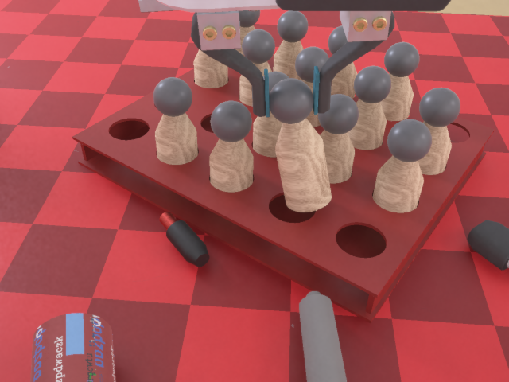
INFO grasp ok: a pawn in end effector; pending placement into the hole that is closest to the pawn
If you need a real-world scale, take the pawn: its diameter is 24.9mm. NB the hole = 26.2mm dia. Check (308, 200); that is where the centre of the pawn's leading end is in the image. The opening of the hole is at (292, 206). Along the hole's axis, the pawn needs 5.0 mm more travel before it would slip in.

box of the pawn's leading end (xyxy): [287, 188, 330, 212]
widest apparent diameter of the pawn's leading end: 44 px
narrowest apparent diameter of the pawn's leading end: 23 px
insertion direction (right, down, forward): [-0.02, 0.77, 0.64]
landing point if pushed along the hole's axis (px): (308, 206)
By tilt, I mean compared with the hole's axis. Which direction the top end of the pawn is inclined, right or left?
It is inclined to the left.
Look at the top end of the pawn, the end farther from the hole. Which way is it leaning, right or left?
Left
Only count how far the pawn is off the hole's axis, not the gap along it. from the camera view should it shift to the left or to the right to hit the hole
to the left
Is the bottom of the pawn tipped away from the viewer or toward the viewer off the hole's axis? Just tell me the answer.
toward
